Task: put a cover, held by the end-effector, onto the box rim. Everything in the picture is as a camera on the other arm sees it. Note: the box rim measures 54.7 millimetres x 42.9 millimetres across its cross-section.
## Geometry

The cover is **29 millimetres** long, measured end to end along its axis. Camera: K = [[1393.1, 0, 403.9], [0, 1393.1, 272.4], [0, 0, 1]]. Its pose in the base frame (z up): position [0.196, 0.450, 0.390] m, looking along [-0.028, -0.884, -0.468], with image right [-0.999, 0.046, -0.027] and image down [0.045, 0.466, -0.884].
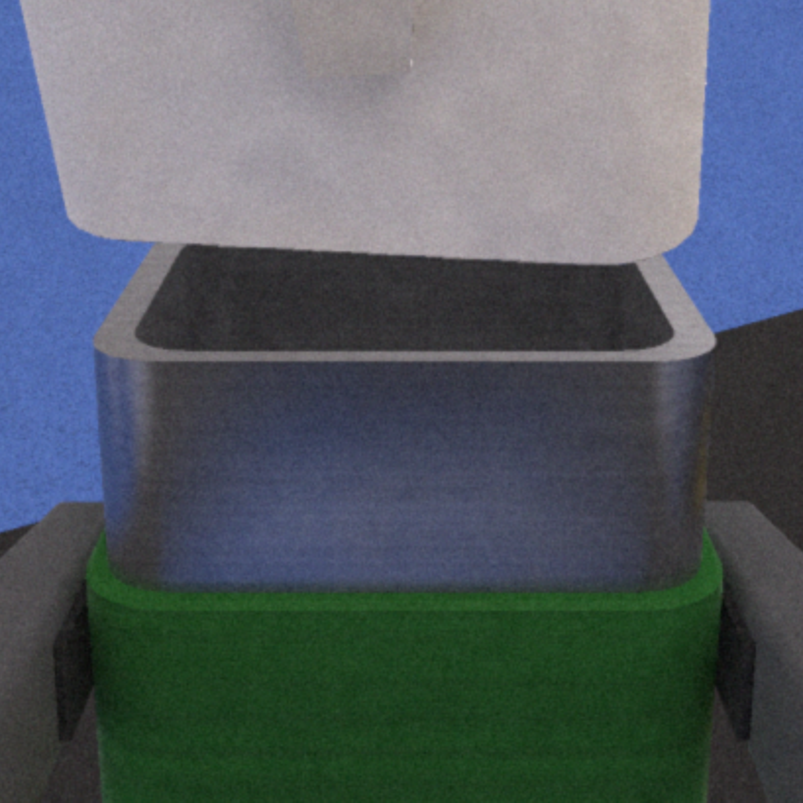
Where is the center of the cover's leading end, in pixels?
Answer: [403, 133]
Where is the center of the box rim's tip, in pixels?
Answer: [404, 286]
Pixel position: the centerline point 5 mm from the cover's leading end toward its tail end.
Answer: [400, 88]
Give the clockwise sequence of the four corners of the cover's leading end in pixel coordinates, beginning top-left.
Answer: [202, 36], [707, 47], [694, 272], [36, 238]
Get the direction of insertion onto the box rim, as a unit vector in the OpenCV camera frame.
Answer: [0.00, 0.96, 0.29]
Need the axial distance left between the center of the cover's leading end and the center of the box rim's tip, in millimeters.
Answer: 14
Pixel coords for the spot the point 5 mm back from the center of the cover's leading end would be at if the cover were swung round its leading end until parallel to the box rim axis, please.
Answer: [403, 84]
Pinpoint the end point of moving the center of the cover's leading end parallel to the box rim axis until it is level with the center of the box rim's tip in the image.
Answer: [403, 262]
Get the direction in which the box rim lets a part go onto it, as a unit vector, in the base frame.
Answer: [0.04, 0.19, -0.98]
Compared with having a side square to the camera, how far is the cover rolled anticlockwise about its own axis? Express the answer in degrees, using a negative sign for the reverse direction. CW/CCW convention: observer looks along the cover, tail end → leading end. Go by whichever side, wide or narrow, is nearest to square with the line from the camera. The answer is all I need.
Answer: -14
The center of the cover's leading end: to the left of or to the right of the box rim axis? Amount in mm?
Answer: 0 mm
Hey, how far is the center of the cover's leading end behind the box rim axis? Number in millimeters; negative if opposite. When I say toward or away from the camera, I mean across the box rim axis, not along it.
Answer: 8
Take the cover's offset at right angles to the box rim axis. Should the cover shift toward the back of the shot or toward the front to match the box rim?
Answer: Toward the front
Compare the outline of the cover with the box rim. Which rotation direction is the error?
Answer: Clockwise
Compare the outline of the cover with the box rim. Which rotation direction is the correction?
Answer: Counterclockwise
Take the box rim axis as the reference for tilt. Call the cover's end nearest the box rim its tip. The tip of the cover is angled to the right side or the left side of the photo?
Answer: It is angled to the right side.
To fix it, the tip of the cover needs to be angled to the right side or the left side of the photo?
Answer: It needs to be angled to the left side.
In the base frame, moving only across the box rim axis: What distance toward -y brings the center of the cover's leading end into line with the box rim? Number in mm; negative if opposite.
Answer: -8
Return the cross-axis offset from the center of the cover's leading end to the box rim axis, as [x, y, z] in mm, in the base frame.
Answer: [0.3, 8.0, 1.6]
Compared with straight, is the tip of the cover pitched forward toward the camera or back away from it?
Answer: The tip is pitched back away from the camera.
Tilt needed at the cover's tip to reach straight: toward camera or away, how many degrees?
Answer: Toward, 15°
